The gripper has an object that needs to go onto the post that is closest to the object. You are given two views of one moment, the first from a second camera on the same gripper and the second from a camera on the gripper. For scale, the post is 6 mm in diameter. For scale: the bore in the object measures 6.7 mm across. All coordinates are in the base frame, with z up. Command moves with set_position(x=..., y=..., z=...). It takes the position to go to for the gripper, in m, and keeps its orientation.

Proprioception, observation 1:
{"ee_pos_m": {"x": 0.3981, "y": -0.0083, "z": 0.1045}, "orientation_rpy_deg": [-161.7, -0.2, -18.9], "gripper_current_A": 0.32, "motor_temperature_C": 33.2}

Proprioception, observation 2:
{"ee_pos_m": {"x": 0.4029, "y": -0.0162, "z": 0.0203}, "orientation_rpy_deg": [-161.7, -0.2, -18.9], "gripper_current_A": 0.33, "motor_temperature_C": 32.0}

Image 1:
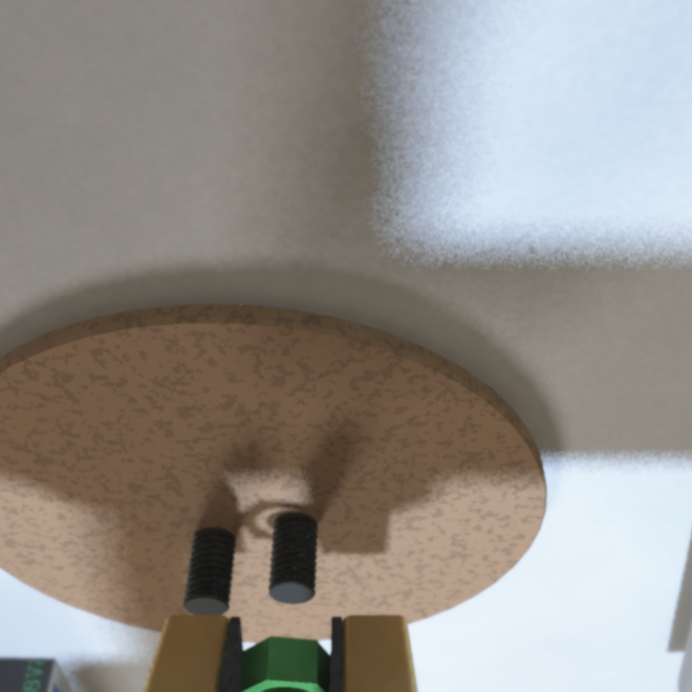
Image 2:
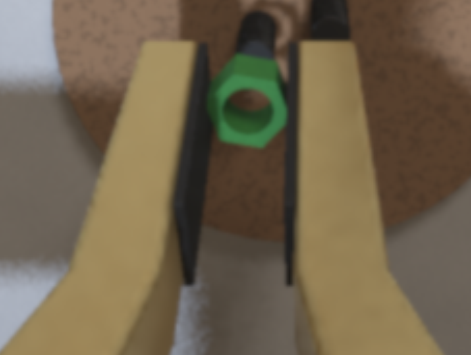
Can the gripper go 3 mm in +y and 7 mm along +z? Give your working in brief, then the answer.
Now at {"x": 0.4029, "y": -0.0162, "z": 0.0203}
Move by {"x": 0.0000, "y": 0.0030, "z": 0.0070}
x: 0.4029 + 0.0000 = 0.4029
y: -0.0162 + 0.0030 = -0.0132
z: 0.0203 + 0.0070 = 0.0273
=> set_position(x=0.4029, y=-0.0132, z=0.0273)
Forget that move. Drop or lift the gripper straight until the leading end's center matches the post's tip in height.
set_position(x=0.4029, y=-0.0162, z=0.0130)
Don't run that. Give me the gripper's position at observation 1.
{"x": 0.3981, "y": -0.0083, "z": 0.1045}
